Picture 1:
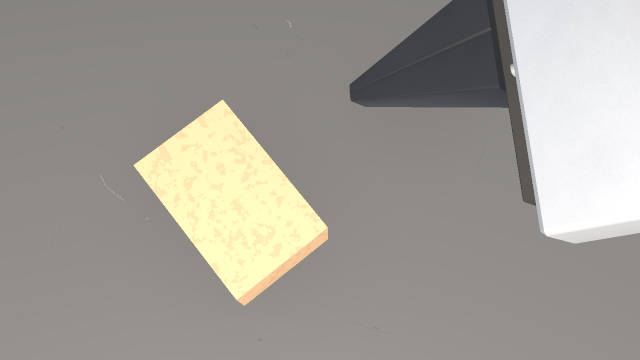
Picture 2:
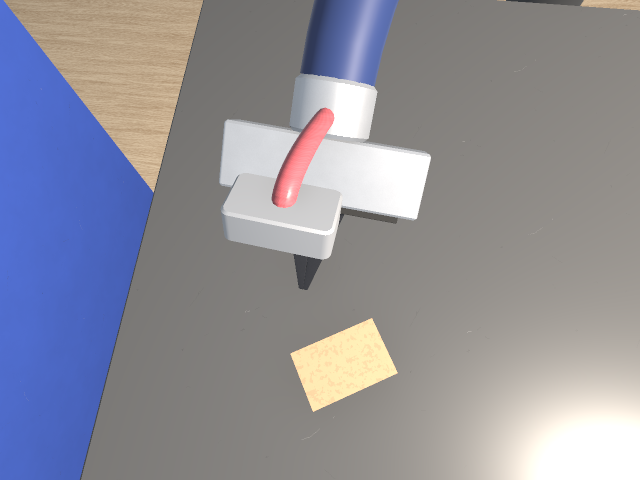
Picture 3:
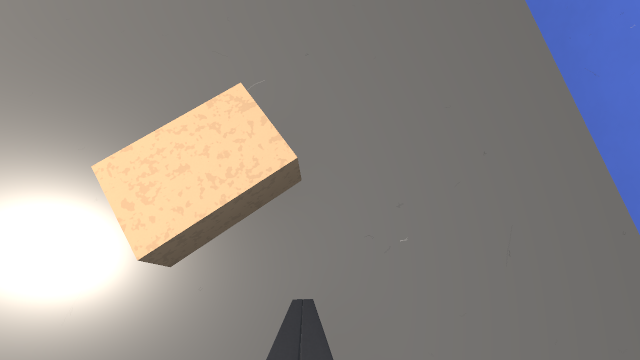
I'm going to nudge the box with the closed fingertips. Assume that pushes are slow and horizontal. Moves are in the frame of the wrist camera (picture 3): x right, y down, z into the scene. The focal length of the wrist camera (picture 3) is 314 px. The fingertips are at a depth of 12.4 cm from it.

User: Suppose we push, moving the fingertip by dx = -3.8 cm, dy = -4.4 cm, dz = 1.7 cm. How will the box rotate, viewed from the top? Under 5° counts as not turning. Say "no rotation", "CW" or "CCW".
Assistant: no rotation
